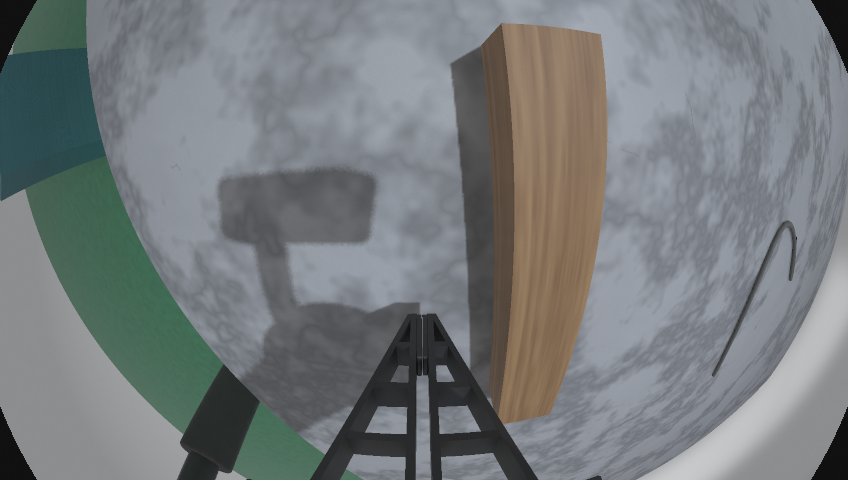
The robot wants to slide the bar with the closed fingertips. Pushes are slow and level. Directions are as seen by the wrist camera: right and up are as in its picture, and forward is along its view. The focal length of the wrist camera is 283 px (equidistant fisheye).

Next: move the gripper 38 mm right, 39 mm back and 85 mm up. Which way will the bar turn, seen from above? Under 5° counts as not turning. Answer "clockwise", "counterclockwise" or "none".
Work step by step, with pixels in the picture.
The push goes from (422, 323) to (543, 71).
In the picture, it goes mostly up.
The center of mass is at (539, 279).
The push's line passes left of the center of mass.
Pushing up, left of the center of mass, turns it clockwise.
Answer: clockwise
